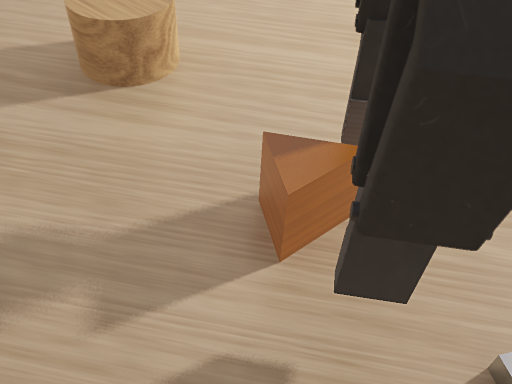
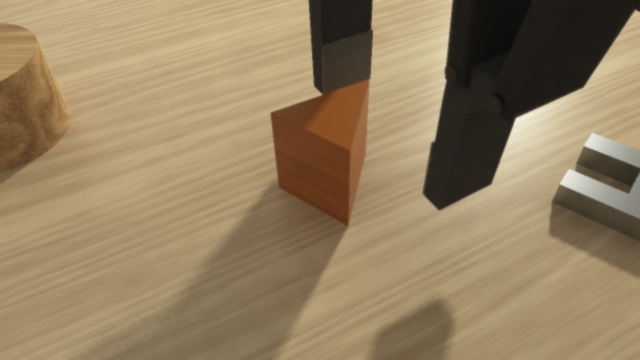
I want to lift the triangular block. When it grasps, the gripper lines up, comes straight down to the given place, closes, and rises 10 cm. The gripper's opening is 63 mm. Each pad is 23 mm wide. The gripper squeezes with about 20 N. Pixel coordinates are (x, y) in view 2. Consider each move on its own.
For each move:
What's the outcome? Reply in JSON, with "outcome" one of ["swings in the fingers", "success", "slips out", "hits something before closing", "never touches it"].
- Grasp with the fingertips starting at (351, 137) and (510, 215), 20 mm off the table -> {"outcome": "hits something before closing"}
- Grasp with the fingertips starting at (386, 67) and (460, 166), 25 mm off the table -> {"outcome": "never touches it"}
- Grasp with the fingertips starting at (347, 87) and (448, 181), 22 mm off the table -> {"outcome": "success"}
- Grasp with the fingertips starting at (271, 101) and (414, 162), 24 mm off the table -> {"outcome": "success"}
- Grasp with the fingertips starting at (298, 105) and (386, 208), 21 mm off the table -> {"outcome": "success"}
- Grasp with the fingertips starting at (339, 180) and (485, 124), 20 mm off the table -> {"outcome": "hits something before closing"}
